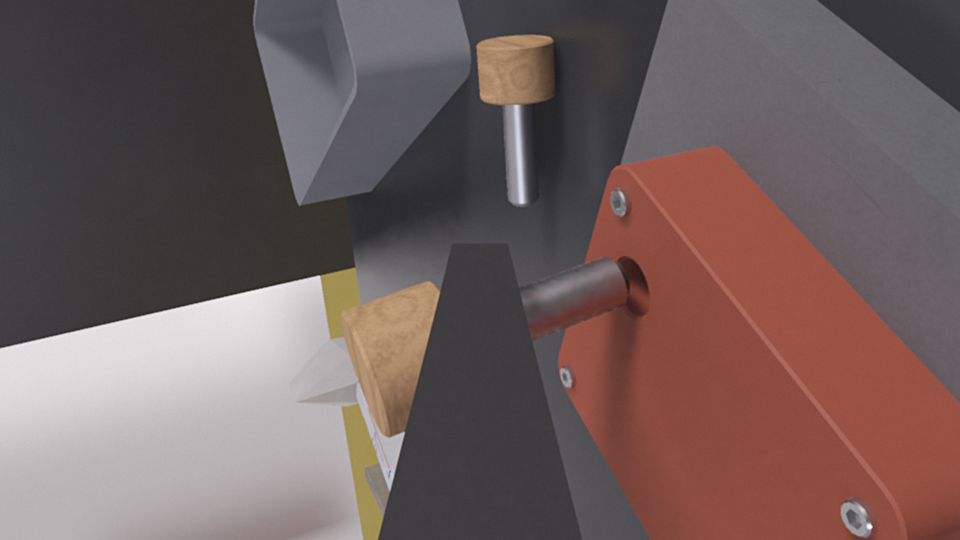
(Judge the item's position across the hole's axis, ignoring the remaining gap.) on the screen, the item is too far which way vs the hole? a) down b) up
b
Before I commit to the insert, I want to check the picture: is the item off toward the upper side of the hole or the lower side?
It's off toward the upper side in the picture.
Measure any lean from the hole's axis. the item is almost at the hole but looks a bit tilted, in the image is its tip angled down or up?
its tip is angled up.
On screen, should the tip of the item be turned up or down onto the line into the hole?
down
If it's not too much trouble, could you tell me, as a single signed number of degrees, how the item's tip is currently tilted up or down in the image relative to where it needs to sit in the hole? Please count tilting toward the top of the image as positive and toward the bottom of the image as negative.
+5°
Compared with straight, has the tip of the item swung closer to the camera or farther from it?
closer
